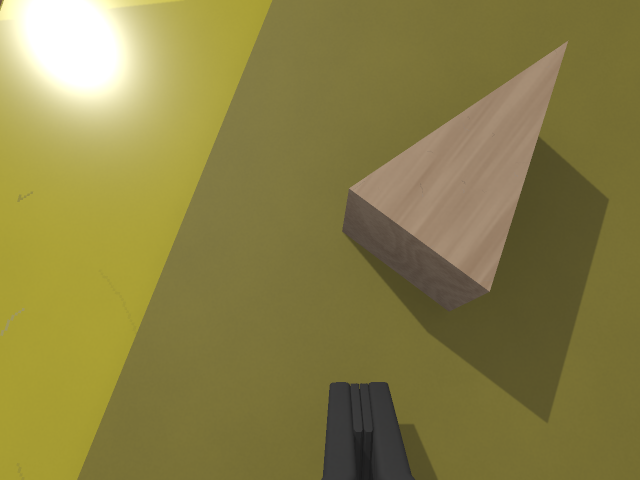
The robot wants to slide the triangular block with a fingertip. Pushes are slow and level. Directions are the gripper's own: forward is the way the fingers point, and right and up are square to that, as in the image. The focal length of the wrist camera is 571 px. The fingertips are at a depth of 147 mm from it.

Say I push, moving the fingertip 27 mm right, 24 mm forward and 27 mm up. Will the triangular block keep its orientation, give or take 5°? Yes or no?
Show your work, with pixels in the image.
The push goes from (357, 412) to (454, 271).
In the image, it goes mostly up.
The center of mass is at (451, 195). Projected to the push's height, it's at (441, 208).
The push's line passes right of the center of mass.
Pushing up, right of the center of mass, turns it counterclockwise.
Answer: No

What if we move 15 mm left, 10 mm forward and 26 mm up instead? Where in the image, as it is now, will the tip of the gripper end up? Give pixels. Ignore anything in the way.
(296, 304)
